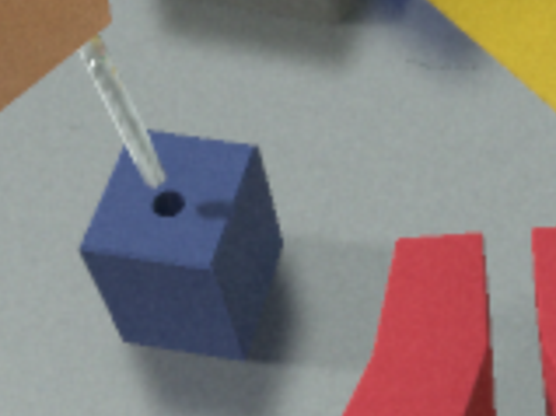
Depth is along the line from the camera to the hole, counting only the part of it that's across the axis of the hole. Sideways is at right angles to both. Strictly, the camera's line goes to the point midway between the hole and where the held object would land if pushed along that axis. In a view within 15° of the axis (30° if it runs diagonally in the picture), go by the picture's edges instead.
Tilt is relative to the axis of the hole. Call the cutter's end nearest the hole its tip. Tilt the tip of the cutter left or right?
Left
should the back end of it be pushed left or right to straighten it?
right
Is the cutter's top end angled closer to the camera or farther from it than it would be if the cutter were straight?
It's angled farther from the camera.
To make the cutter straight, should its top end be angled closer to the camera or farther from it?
It should be angled closer to the camera.
